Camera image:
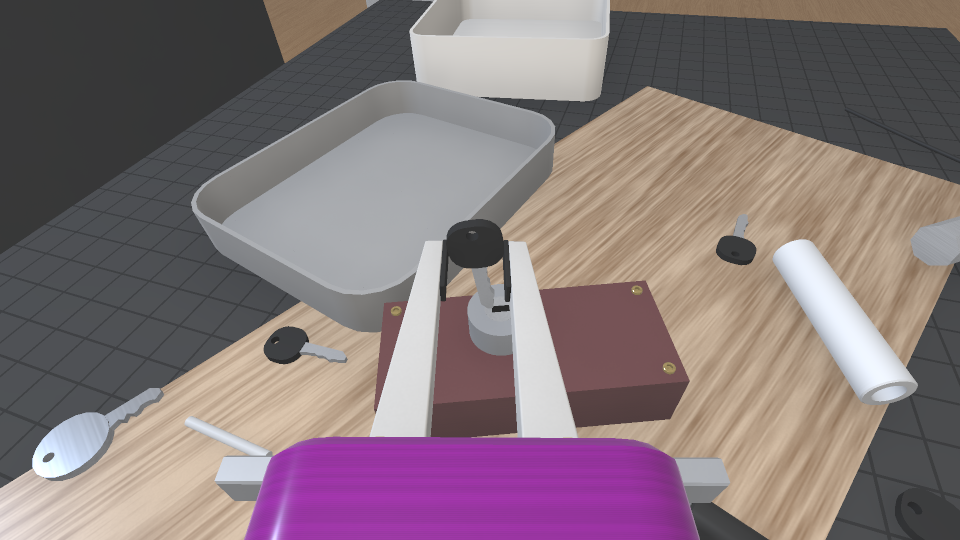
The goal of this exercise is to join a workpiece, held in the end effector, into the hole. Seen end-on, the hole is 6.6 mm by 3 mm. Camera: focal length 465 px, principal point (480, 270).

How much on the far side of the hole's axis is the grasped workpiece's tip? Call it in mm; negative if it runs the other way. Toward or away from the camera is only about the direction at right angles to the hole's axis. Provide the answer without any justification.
-0.2

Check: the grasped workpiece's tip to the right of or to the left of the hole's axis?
Left

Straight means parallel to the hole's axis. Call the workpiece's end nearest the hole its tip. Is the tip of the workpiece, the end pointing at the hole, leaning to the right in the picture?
Yes

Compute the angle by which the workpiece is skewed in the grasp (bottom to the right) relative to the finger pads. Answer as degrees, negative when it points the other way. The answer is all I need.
11
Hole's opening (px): (500, 308)
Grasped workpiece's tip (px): (490, 305)
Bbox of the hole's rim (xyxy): [491, 304, 509, 312]
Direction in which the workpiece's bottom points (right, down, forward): [0.17, 0.69, 0.71]
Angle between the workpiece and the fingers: 90°
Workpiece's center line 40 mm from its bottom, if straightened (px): (486, 222)
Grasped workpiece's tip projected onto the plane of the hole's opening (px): (490, 309)
